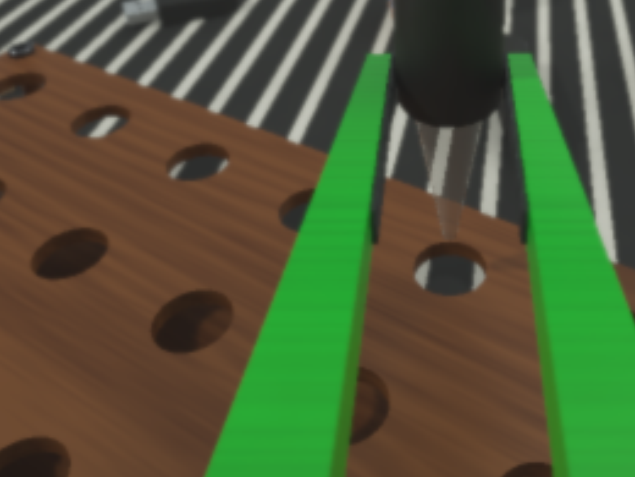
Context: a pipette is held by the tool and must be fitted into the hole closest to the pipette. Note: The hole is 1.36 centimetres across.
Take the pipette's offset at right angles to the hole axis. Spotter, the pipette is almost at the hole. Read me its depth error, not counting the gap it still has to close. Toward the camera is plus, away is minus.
+2 mm
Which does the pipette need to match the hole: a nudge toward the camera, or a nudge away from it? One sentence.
It needs a nudge away from the camera.
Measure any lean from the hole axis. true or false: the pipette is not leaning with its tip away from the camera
false
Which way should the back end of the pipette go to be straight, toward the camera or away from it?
Away from the camera, by 5°.
